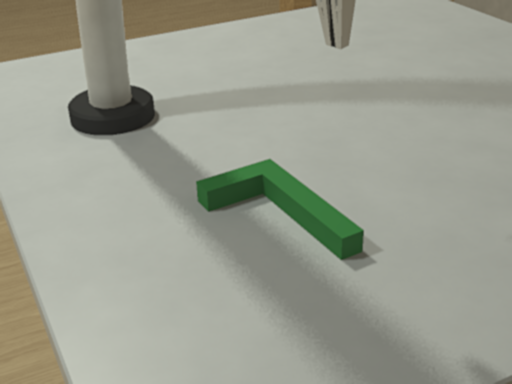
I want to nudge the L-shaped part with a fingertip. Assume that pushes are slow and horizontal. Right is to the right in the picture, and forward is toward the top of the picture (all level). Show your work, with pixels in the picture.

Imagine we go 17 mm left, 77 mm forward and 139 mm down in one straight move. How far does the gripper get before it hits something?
Path of the gripper's tip: (337, 45) to (301, 174)
Height above the table: 164 mm to 26 mm
Nothing is in the way.
Answer: All the way
